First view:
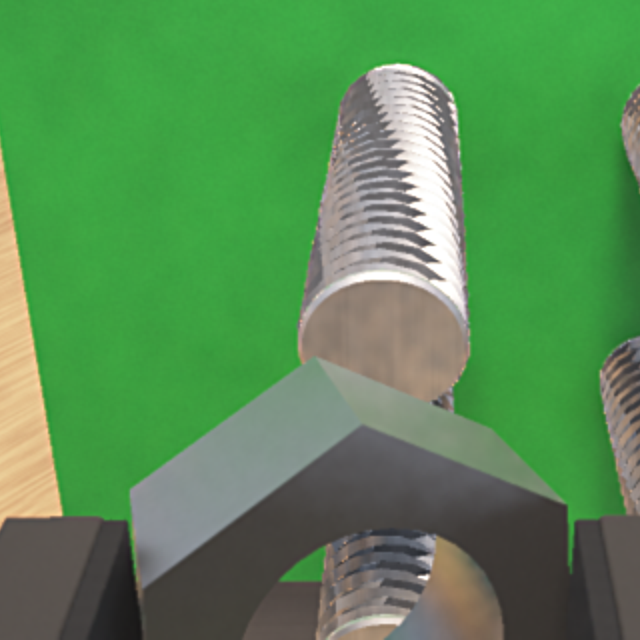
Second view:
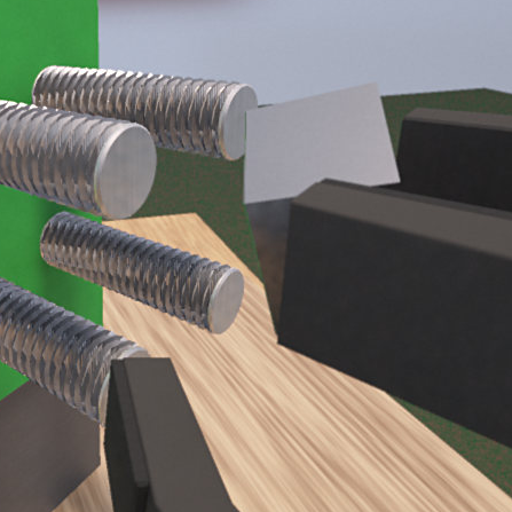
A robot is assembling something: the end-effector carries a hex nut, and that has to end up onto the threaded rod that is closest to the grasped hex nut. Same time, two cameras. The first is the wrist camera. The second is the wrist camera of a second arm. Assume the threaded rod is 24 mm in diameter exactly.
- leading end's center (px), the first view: [324, 556]
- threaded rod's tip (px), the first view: [383, 348]
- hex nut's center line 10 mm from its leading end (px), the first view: [346, 603]
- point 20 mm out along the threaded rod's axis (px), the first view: [376, 446]
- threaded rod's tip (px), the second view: [129, 173]
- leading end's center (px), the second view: [272, 227]
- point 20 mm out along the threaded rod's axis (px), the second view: [208, 191]
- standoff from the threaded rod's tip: 35.6 mm
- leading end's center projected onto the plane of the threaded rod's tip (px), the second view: [117, 186]
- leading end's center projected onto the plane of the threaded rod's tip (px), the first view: [347, 359]
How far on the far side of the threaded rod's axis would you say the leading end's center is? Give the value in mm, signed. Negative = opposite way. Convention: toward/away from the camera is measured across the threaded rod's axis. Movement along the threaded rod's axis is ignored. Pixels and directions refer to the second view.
-3.7
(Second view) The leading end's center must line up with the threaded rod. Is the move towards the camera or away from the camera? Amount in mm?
away, 3.7 mm
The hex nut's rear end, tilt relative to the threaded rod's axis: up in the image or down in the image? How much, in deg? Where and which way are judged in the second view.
up, 23°
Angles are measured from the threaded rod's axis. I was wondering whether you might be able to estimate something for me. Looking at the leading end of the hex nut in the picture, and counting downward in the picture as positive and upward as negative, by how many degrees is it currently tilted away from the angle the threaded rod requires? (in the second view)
+23°
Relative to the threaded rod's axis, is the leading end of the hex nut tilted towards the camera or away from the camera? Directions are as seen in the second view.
towards
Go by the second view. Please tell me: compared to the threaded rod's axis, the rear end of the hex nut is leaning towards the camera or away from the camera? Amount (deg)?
away, 10°
